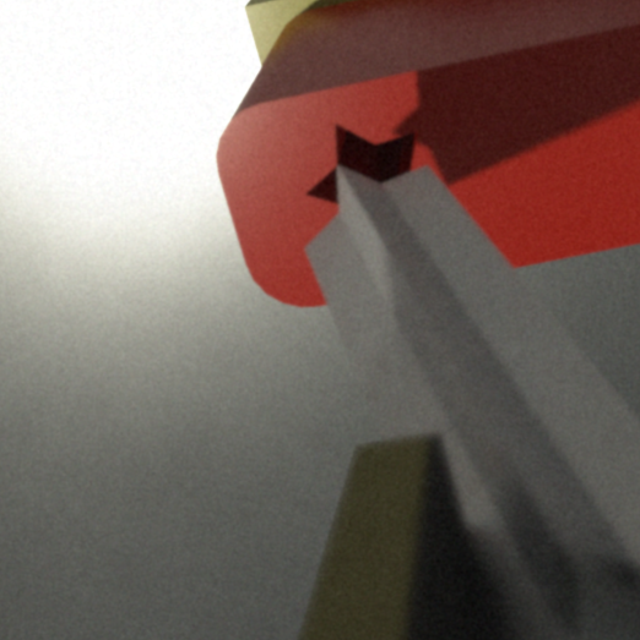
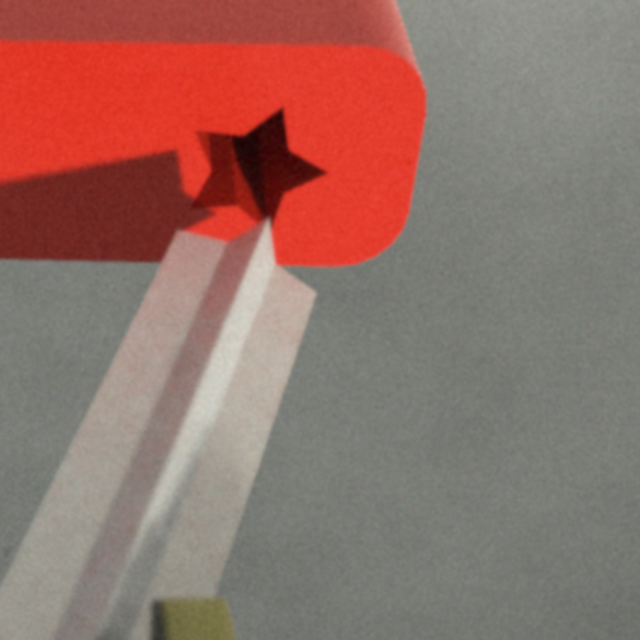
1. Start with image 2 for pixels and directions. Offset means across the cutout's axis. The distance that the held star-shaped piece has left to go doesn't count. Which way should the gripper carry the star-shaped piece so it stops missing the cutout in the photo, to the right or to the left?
It should carry it to the right.

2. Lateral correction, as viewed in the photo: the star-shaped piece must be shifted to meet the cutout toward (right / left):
Right

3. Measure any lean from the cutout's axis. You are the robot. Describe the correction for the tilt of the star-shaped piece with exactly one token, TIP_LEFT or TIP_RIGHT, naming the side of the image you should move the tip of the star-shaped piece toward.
TIP_LEFT

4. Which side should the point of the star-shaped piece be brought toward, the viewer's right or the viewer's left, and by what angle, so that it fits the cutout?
The viewer's left, 15°

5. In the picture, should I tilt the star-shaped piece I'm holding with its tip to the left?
Yes

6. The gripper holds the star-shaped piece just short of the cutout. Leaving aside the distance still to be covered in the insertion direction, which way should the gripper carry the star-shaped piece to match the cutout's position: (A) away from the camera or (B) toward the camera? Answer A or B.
B

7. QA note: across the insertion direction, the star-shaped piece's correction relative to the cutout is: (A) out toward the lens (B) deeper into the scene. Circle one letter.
A

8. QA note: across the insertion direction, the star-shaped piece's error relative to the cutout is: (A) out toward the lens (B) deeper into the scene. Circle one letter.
B

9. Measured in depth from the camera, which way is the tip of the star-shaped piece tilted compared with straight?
Away from the camera
